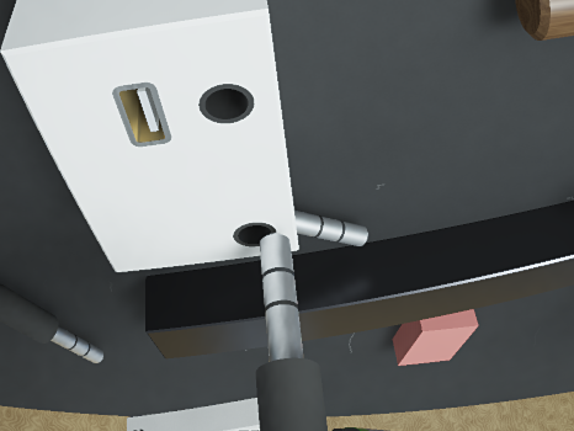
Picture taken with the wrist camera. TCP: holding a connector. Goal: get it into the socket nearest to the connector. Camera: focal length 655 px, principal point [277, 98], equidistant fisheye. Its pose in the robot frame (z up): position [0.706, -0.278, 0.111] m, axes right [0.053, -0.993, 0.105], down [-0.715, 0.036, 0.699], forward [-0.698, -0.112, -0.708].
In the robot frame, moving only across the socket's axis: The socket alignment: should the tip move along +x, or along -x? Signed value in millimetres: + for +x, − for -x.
-1.0
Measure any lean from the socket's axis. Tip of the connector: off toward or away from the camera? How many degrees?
Away, 2°
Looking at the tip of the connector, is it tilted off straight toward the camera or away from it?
Away
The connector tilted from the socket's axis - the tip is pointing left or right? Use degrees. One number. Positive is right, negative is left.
1
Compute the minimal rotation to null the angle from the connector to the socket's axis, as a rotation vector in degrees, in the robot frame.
[1, -2, 0]
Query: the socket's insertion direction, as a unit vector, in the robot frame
[0.00, 0.00, -1.00]
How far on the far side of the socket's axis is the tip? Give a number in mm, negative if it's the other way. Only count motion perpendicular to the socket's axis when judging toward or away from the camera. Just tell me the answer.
-0.6
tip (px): [274, 239]
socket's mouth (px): [254, 234]
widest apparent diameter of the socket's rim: 34 px
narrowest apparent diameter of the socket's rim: 18 px
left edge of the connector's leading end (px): [263, 240]
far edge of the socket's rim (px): [256, 243]
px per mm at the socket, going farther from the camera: 2.6
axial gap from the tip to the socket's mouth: 2.1 mm
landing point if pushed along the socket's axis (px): [273, 231]
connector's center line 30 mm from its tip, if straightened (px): [291, 372]
